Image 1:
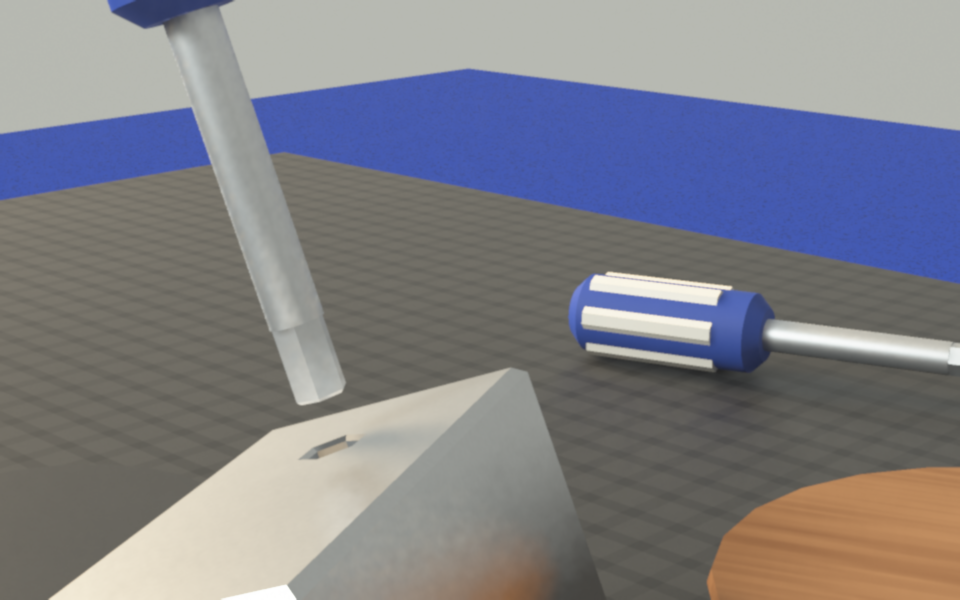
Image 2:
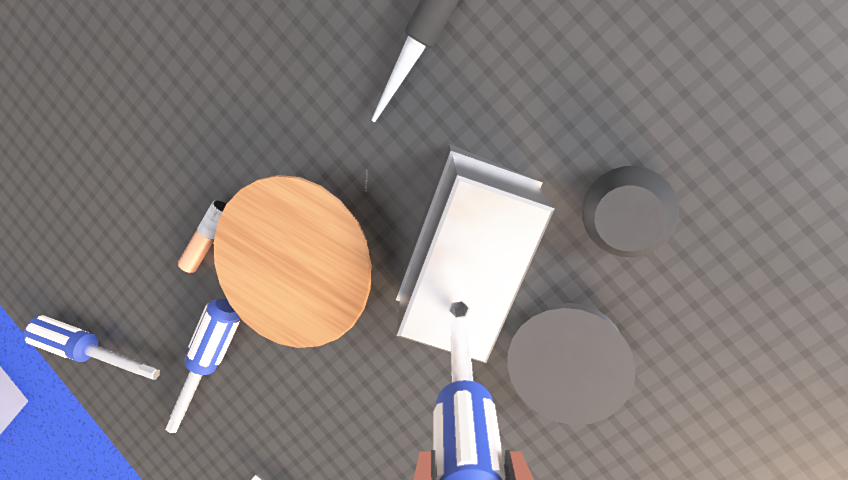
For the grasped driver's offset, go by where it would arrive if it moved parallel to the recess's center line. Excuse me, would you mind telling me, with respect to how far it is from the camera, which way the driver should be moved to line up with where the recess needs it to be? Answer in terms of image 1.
Nearer the camera

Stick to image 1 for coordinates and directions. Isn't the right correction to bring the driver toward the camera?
Yes

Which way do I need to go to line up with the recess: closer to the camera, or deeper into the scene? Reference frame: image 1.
Closer to the camera.

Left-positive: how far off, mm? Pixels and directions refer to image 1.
-1 mm

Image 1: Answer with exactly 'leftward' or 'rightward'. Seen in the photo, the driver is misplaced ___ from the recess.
rightward

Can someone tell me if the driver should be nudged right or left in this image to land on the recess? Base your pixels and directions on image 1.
It should be nudged left.
